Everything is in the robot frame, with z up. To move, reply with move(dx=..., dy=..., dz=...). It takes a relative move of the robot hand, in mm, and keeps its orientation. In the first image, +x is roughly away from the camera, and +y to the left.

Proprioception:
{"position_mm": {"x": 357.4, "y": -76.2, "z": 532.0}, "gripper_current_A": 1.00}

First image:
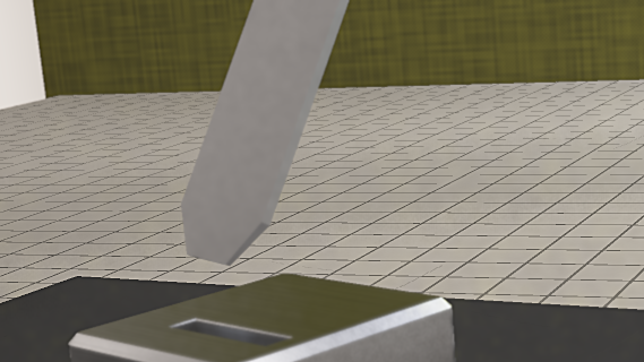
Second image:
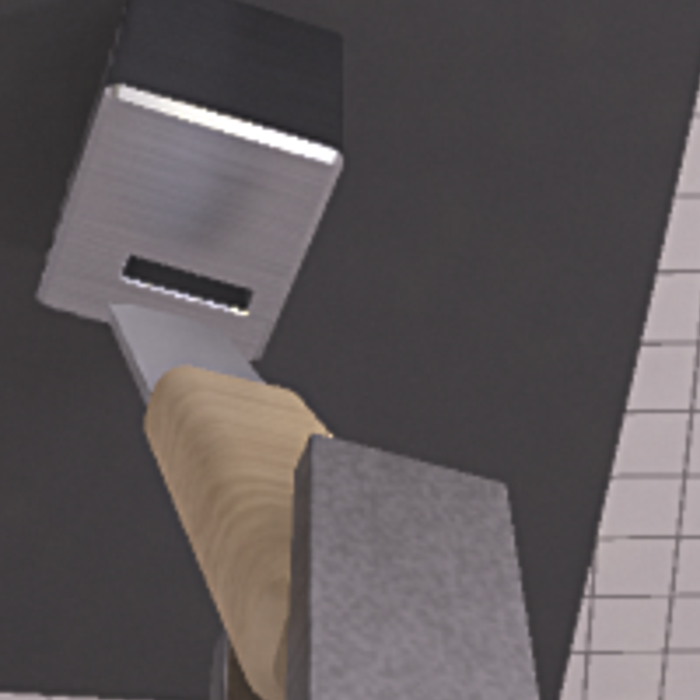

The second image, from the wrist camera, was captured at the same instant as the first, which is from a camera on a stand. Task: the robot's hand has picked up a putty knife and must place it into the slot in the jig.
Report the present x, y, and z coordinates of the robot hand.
{"x": 357.4, "y": -76.2, "z": 532.0}

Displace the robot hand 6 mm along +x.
move(dx=6.0, dy=0.0, dz=0.0)

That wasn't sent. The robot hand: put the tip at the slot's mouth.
move(dx=-3.4, dy=-2.8, dz=-11.5)
